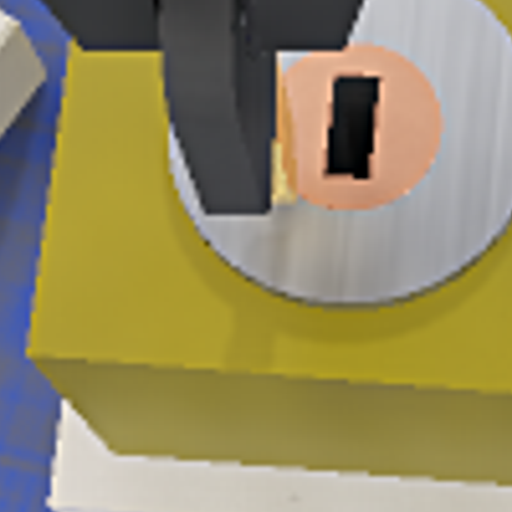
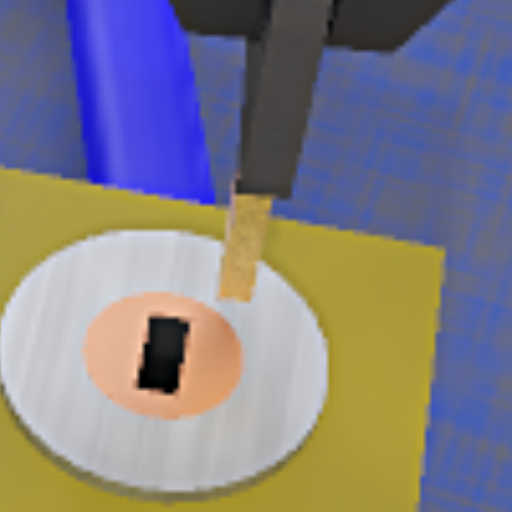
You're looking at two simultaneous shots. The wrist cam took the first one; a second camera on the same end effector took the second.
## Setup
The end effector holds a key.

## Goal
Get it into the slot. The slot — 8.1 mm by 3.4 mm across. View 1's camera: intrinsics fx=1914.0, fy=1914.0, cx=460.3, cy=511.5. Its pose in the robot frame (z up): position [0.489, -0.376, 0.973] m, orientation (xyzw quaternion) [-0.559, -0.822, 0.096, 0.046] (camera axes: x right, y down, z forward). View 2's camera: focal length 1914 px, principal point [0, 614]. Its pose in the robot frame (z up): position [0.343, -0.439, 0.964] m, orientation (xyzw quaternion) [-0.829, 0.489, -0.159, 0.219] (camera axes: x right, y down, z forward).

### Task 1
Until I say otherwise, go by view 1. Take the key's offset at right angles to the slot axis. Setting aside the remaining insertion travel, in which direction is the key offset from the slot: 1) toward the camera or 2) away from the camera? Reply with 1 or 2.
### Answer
1
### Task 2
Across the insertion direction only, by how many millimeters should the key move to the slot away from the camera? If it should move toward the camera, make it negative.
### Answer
+4.2 mm
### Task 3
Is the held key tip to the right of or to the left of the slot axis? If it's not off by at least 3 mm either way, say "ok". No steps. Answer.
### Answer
left
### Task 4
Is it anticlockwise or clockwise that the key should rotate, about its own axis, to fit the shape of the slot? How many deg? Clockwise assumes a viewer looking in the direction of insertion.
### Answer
clockwise, 5 degrees
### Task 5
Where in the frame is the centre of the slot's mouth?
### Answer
[352, 126]
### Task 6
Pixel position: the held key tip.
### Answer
[277, 188]
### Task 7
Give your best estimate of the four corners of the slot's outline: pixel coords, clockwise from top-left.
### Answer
[334, 73], [380, 77], [369, 179], [323, 176]
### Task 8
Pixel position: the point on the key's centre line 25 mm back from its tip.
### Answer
[236, 31]
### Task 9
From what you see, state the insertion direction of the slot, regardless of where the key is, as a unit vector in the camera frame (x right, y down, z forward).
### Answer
[0.03, 0.21, 0.98]
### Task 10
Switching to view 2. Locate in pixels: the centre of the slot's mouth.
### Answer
[163, 354]
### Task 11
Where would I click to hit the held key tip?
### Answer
[232, 290]
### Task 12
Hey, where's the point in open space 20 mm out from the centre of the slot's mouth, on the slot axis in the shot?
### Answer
[196, 181]
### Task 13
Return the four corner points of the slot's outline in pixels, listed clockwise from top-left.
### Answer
[150, 313], [191, 321], [176, 396], [134, 388]
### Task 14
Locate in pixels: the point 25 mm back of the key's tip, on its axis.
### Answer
[277, 57]
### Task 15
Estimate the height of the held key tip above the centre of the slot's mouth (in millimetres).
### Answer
2.3 mm
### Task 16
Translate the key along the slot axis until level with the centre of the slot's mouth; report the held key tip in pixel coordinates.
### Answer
[228, 308]
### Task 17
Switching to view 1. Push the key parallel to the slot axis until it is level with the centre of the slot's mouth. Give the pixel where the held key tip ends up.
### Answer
[281, 199]
